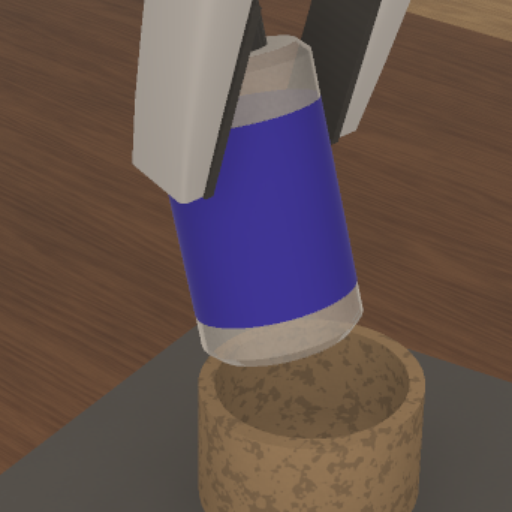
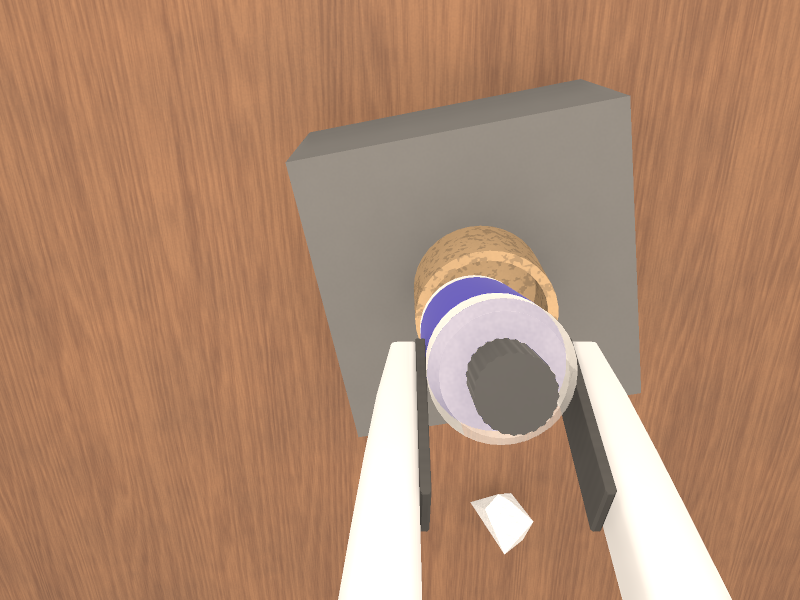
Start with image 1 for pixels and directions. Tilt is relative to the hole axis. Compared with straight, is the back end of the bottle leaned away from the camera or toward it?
Away from the camera
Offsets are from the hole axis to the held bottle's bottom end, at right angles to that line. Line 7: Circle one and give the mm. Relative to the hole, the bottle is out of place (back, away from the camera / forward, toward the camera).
Forward, toward the camera, 2.2 mm
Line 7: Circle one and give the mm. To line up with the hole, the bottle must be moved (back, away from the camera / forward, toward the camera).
Back, away from the camera, 2.2 mm
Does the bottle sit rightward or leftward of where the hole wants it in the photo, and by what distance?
Leftward, 4.8 mm
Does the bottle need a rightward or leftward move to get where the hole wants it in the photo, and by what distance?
Rightward, 4.8 mm
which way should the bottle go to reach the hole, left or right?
right
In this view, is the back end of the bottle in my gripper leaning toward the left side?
Yes
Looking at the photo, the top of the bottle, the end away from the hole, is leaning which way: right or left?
left
